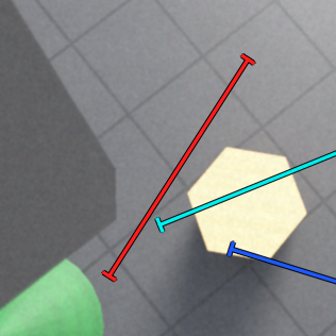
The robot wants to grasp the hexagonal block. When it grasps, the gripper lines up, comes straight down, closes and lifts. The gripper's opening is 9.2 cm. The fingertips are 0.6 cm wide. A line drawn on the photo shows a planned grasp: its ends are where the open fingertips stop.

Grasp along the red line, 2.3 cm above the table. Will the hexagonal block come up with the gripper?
No.
